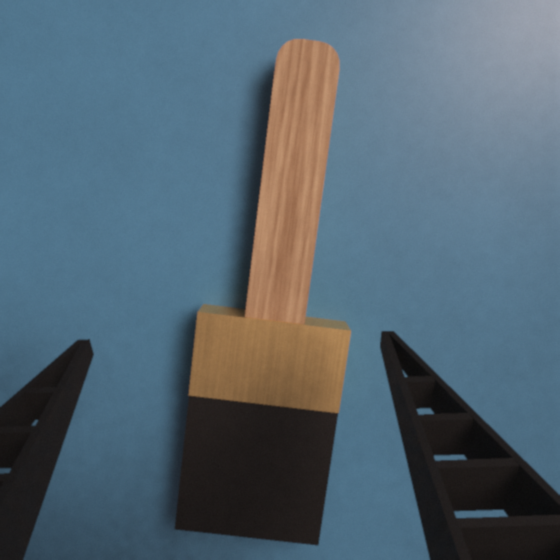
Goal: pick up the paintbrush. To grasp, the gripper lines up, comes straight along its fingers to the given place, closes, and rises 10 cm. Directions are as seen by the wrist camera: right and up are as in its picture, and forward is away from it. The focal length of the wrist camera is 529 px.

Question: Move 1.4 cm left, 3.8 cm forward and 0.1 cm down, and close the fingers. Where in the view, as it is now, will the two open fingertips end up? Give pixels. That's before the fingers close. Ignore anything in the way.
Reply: [90, 335] and [312, 328]

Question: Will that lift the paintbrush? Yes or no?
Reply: No
